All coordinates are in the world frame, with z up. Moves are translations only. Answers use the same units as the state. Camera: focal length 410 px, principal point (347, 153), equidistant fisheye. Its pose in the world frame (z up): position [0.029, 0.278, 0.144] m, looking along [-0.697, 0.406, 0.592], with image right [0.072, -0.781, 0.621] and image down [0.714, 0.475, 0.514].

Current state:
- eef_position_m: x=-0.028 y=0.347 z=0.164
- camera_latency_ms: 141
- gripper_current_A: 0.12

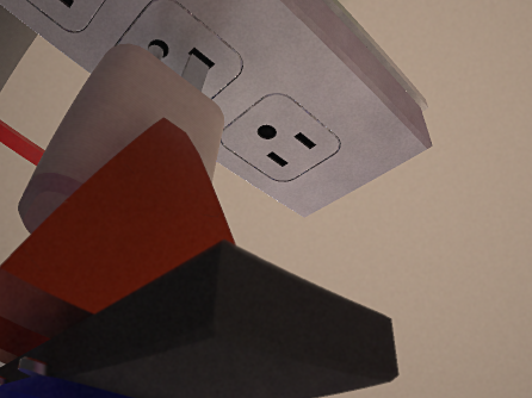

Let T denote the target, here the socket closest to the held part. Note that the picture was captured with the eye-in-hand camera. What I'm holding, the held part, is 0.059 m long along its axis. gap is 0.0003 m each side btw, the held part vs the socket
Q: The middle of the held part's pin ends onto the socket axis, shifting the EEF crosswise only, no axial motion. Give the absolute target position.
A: x=-0.028 y=0.347 z=0.164
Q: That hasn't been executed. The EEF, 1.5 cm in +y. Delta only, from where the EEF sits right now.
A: x=0.000 y=0.015 z=0.000
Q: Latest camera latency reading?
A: 141 ms
